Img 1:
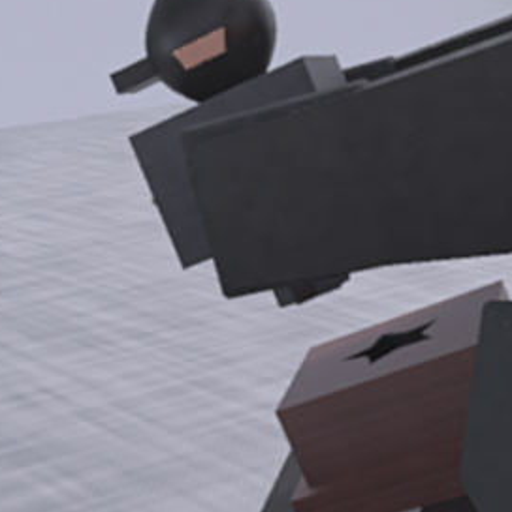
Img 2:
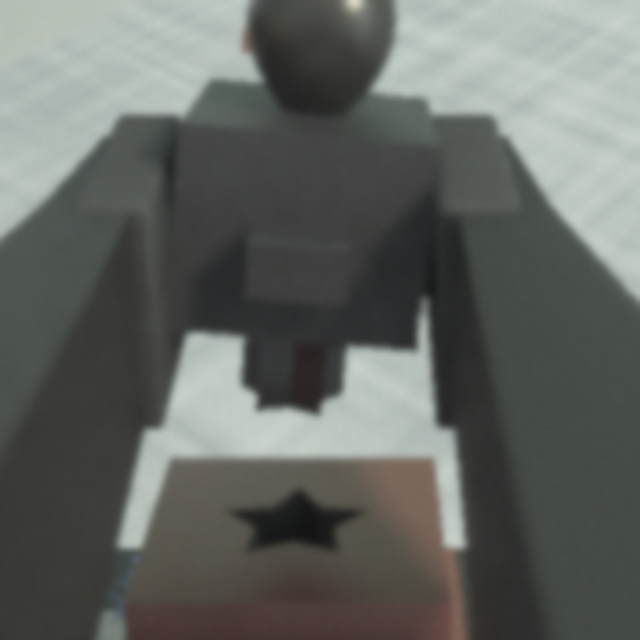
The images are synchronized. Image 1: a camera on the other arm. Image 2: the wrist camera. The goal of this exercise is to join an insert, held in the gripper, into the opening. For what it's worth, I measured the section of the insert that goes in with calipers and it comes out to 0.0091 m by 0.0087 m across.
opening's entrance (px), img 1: (392, 343)
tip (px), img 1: (316, 295)
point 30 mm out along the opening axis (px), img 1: (291, 107)
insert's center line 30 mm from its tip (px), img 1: (219, 57)
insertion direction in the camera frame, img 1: [0.42, 0.89, 0.15]
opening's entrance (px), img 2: (295, 521)
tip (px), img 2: (290, 397)
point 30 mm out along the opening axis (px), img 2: (291, 171)
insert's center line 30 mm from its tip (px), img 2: (319, 52)
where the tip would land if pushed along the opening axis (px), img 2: (291, 490)
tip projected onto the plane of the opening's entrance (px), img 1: (345, 360)

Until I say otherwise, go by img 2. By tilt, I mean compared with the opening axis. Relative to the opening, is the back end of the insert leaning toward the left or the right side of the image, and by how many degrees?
Toward the right side, 5 degrees

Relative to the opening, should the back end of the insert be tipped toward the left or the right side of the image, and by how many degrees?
Toward the left side, 5 degrees

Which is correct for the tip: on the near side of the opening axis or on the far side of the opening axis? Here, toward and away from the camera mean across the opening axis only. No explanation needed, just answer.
far side

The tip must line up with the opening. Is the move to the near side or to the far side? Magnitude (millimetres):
near side, 5.8 mm

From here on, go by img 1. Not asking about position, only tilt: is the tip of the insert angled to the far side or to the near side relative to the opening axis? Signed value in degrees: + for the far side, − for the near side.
-5
